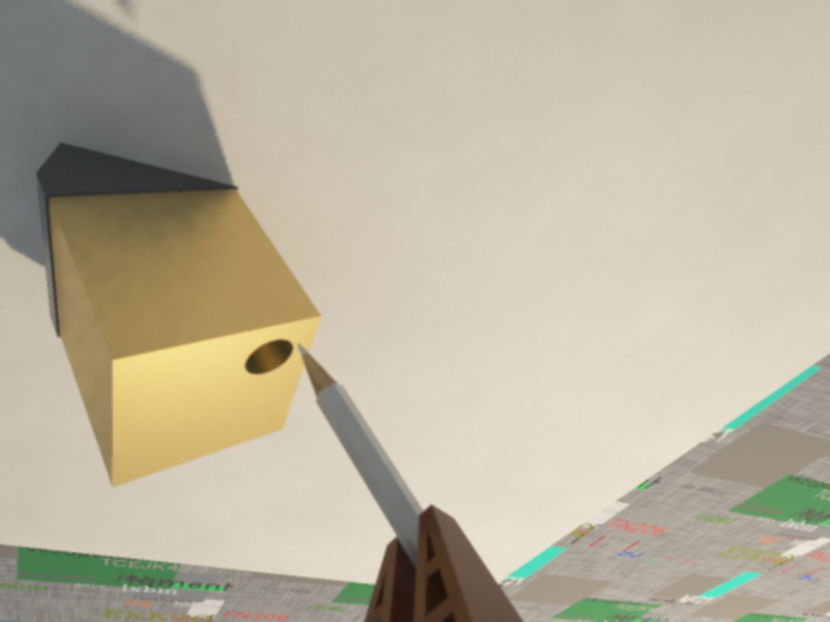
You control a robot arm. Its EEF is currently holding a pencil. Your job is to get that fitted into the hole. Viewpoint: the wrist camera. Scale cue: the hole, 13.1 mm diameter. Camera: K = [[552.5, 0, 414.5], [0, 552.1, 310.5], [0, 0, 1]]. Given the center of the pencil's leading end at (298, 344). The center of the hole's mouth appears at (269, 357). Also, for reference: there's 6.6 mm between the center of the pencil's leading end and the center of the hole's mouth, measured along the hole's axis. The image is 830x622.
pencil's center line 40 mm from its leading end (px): (387, 486)
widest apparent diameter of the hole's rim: 54 px
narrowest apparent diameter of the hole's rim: 28 px
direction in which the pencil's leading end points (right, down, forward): [-0.55, -0.69, 0.47]
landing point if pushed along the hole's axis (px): (286, 324)
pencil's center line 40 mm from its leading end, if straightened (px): (387, 486)
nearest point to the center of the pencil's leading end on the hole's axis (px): (280, 376)
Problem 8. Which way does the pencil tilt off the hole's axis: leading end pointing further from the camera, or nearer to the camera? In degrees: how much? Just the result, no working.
0°
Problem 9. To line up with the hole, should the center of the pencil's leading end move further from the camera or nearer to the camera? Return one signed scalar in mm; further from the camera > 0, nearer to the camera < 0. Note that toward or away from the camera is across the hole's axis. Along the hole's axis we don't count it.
8.9
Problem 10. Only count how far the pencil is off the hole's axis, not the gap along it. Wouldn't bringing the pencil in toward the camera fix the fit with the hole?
No
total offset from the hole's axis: 11.6 mm
